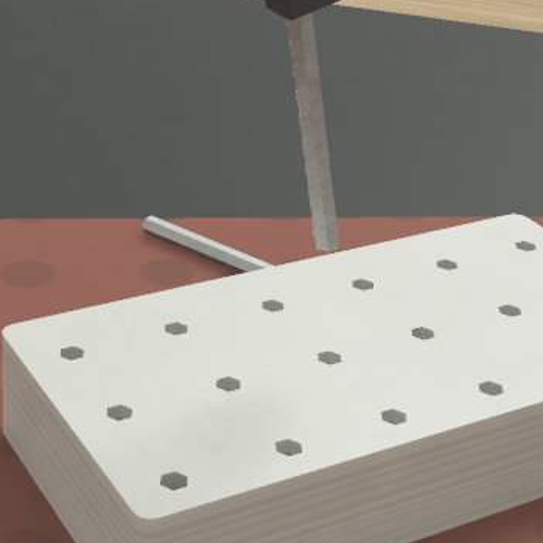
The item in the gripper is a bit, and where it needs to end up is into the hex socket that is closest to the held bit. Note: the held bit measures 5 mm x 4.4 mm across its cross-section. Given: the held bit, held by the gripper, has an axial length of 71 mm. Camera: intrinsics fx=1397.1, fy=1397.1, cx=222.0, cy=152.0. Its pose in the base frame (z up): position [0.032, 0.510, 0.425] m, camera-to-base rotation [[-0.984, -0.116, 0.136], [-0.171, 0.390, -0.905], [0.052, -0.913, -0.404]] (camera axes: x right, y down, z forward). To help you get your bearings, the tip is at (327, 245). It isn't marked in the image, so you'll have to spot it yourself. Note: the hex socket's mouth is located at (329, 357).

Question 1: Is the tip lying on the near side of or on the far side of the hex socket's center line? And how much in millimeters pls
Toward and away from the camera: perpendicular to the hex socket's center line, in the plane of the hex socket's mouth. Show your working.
Tip at (327, 245), hex socket at (329, 357)
Gap along the axis ≈ 25.7 mm
Pushed straight in, it lands at (316, 361)
Its miss has a component of 5.3 px to the near side
Scale that way ≈ 2.72 px/mm
Offset = 5.3 / 2.72 = 1.9 mm
Answer: Near side, 1.9 mm
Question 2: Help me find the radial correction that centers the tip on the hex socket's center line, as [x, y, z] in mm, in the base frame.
[-2.4, -2.1, 0.0]
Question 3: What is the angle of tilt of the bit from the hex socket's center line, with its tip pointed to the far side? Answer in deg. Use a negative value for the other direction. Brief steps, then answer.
If it were straight, the bit would be seen about 63° from end-on
It's seen about 55° from end-on
Its top leans 63 - 55 = 8° to the near side, so its tip points to the far side
Answer: +8
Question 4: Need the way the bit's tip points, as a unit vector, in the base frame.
[-0.17, -0.15, -0.98]
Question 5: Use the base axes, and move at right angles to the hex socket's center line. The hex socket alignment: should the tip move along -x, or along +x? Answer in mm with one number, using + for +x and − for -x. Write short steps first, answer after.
Move right ≈ 2.5 mm, along [-1.00, -0.06, 0.00]
Move to the far side ≈ 2.0 mm, along [0.06, -1.00, 0.00]
x: 2.5 × -1.0 + 2.0 × 0.06 = -2.4 mm
Answer: -2.4
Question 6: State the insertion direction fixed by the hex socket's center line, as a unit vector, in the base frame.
[0.00, 0.00, -1.00]
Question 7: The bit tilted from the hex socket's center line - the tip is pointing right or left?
Right
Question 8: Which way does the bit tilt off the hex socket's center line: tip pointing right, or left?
Right
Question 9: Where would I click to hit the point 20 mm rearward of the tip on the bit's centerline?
(316, 154)
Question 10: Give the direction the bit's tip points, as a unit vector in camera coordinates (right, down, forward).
[0.14, 0.85, 0.51]
